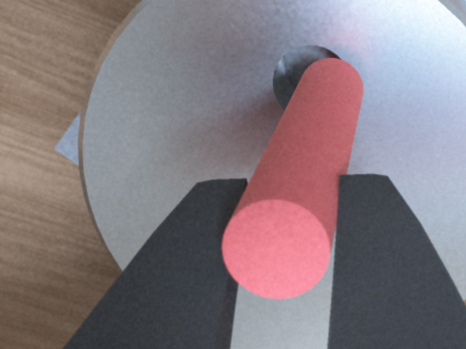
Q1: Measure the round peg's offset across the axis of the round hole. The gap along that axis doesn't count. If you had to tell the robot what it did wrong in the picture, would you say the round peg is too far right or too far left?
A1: I'd say it's too far right.
